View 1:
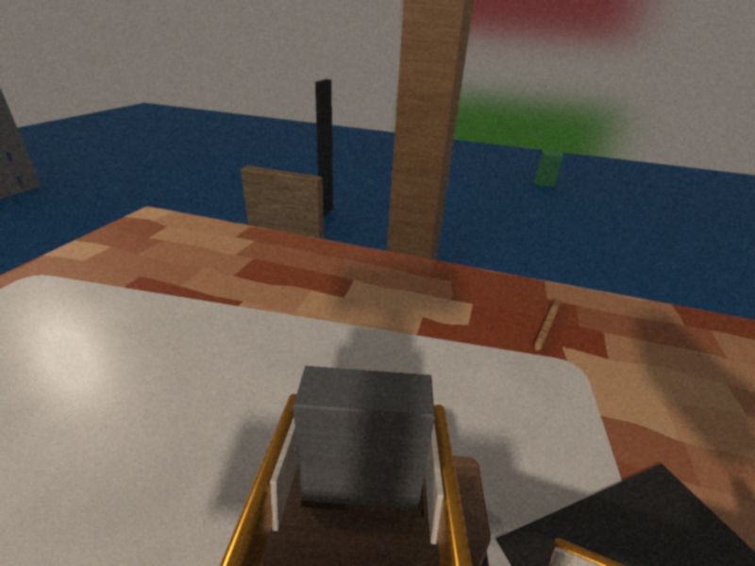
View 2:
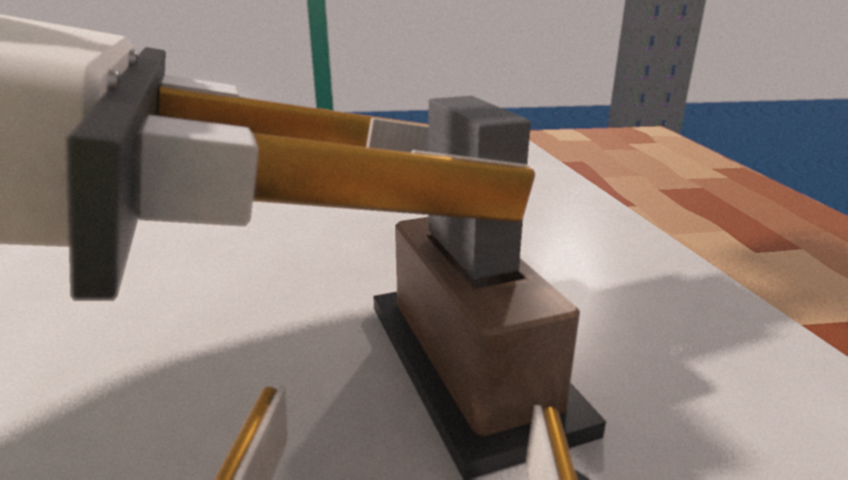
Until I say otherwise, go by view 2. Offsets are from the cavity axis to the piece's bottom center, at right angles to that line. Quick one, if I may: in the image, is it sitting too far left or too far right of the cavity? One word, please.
left
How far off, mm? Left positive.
0.8 mm
